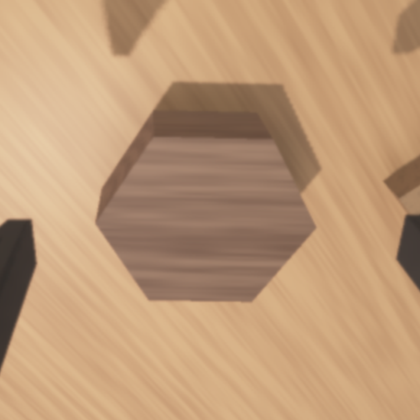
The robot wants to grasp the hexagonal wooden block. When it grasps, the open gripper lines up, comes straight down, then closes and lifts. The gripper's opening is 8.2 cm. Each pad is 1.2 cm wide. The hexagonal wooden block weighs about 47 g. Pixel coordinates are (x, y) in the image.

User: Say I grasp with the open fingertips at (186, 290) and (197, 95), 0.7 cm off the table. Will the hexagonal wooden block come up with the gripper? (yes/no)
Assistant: yes
